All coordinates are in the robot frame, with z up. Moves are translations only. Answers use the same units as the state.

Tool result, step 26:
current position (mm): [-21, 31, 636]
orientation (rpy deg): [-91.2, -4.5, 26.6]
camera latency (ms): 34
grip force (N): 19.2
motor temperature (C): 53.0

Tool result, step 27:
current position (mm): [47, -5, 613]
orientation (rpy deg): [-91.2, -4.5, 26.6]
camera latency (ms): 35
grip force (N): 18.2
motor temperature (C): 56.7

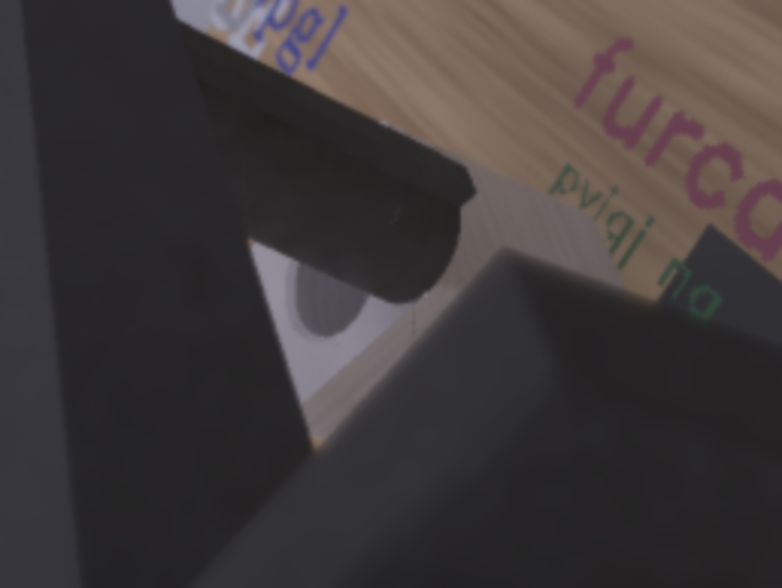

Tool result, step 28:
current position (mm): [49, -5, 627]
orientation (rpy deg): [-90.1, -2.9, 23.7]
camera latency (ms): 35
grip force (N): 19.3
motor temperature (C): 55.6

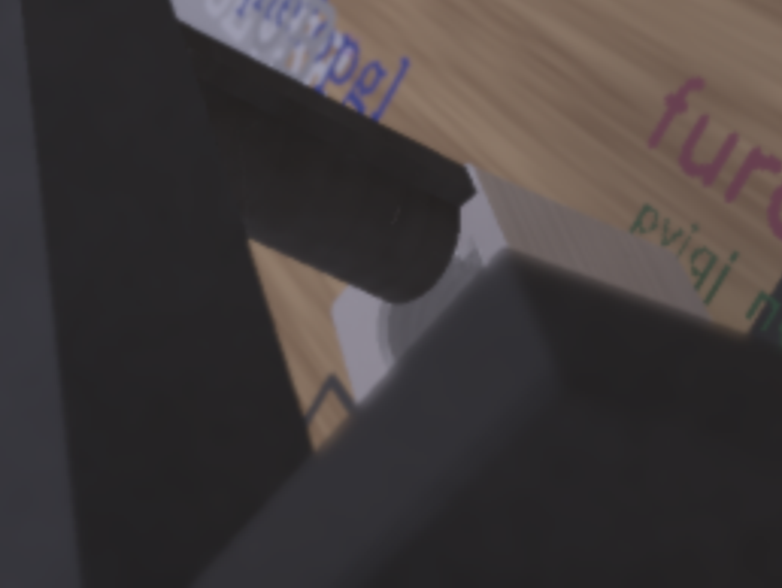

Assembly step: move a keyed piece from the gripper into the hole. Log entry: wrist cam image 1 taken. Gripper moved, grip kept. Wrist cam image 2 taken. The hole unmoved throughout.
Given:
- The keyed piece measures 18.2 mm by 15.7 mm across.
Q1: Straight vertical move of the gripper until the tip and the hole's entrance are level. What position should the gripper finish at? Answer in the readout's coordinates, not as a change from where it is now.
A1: [49, -5, 611]
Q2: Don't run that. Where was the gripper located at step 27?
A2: [47, -5, 613]
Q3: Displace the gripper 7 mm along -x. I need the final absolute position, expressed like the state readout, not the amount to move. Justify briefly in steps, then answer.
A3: Now at [49, -5, 627]
Move by [-7, 0, 0]
x: 49 - 7 = 42
y: -5 + 0 = -5
z: 627 + 0 = 627
So: [42, -5, 627]
